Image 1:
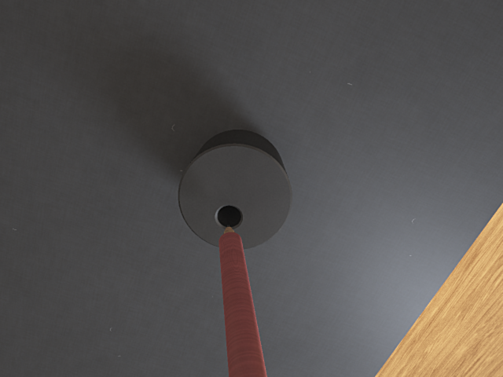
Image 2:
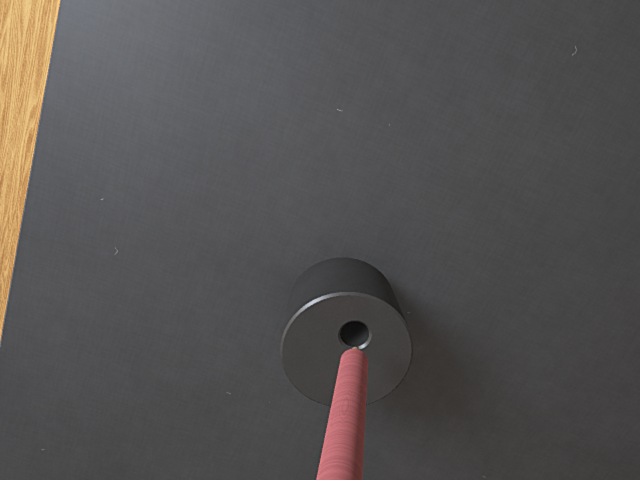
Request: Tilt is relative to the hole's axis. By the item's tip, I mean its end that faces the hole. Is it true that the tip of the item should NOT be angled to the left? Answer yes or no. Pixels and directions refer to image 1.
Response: yes
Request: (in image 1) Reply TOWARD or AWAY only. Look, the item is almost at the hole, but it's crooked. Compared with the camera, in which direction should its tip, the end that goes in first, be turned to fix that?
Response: AWAY
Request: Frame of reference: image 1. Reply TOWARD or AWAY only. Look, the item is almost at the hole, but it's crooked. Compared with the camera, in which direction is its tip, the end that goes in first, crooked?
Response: TOWARD
